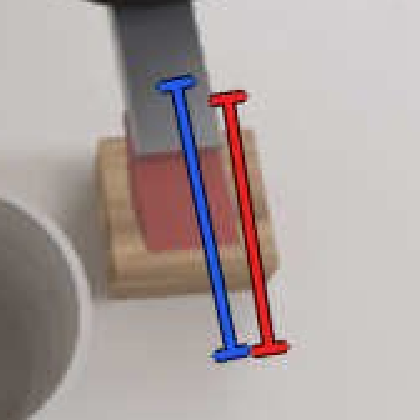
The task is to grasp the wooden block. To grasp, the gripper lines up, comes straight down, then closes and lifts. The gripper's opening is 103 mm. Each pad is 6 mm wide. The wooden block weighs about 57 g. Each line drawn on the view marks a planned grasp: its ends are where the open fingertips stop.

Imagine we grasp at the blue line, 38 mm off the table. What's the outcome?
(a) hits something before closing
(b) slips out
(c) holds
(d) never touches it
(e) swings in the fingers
d
